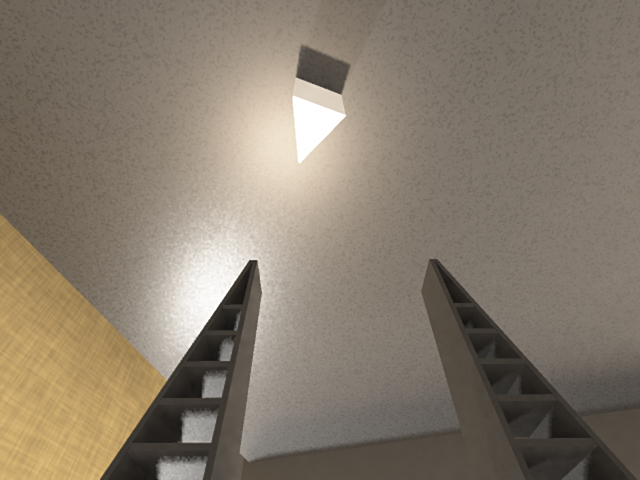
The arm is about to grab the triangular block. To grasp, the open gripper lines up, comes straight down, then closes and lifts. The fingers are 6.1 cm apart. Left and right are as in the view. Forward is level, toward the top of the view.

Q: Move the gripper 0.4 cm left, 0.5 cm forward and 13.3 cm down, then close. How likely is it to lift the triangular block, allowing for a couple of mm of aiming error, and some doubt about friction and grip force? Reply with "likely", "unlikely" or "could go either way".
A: could go either way
